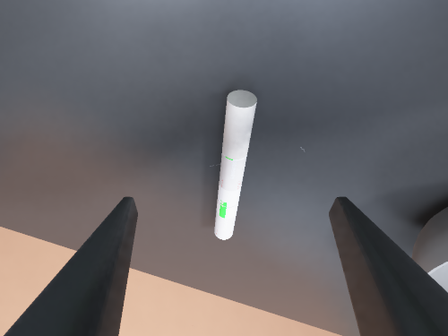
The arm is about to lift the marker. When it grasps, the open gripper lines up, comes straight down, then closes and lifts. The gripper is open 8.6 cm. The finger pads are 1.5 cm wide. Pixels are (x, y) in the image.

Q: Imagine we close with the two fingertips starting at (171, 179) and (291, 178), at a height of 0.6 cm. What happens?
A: It's held firmly, and lifts cleanly.
